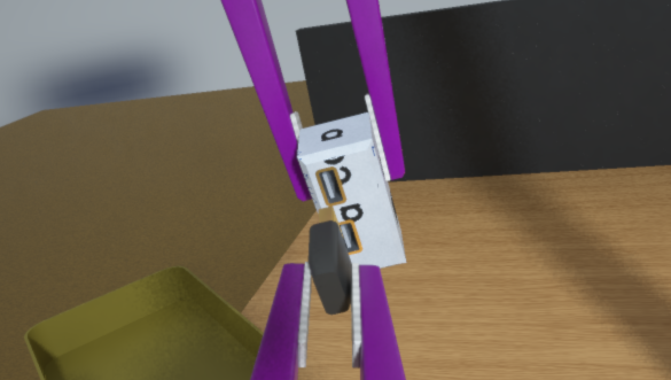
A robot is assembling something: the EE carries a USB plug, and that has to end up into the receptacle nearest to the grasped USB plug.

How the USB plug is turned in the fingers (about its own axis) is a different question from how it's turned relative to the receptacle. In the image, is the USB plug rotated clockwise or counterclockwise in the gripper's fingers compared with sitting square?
counterclockwise
